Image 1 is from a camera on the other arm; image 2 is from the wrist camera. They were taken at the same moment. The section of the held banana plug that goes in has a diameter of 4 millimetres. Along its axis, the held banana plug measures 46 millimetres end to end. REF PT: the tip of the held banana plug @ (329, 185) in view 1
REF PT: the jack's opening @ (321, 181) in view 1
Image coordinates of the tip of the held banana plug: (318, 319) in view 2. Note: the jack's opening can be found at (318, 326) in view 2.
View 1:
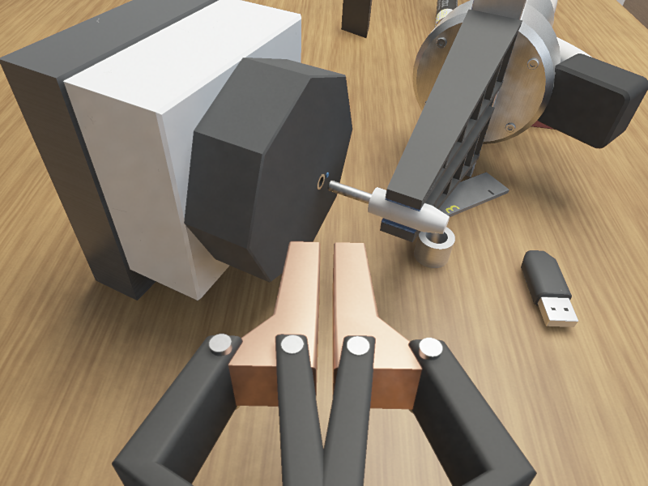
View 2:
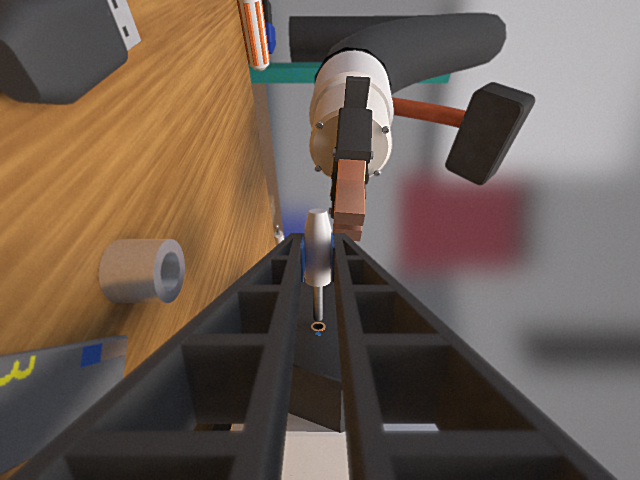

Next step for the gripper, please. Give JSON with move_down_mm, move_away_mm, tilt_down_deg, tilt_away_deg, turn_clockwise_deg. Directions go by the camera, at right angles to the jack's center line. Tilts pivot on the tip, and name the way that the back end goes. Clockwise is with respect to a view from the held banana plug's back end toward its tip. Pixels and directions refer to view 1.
{"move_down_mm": -0.1, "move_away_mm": 0.0, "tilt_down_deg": 0, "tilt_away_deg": 0, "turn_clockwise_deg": 0}
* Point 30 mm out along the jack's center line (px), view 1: (394, 207)
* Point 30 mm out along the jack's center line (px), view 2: (318, 260)
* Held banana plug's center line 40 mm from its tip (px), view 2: (317, 226)
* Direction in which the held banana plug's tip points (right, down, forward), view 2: [0.00, 0.93, 0.36]
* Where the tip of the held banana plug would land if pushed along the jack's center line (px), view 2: (318, 326)
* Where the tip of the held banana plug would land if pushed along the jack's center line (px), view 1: (320, 182)
